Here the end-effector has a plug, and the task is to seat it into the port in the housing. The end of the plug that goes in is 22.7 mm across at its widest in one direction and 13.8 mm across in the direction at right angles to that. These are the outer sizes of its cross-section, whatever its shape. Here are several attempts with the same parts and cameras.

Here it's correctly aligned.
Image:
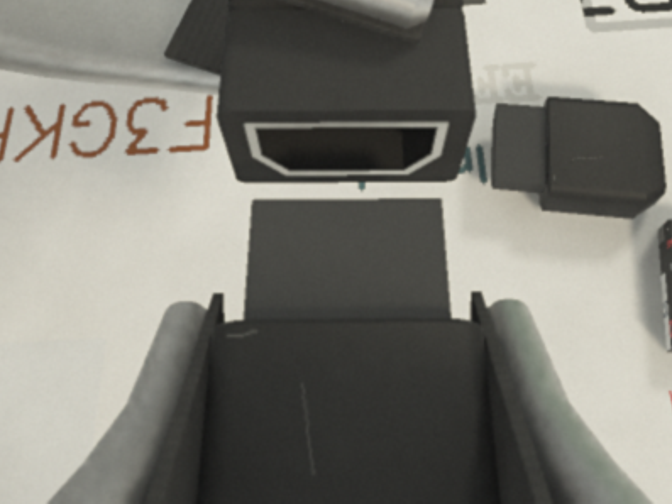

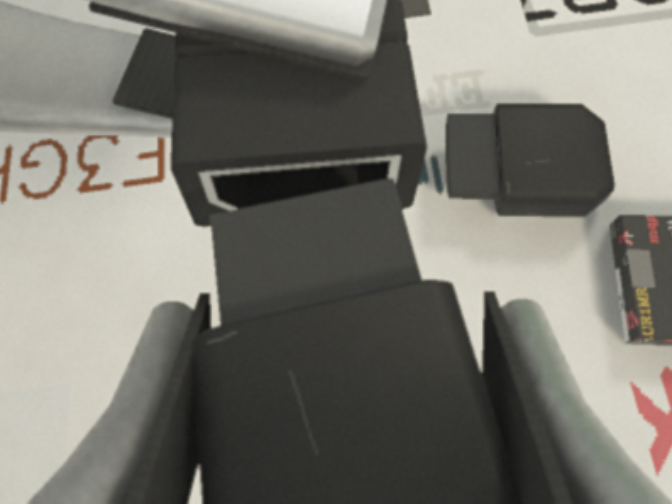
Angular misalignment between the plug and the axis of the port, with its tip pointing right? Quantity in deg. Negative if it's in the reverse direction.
-6.3

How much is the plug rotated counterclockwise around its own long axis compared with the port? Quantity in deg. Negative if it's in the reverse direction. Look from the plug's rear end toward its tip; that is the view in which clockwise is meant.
1.2

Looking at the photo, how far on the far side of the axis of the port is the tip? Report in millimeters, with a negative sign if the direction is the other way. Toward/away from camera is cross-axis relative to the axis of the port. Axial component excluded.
-2

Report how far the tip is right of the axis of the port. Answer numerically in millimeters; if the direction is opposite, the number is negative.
0

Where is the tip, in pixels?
x=306, y=220
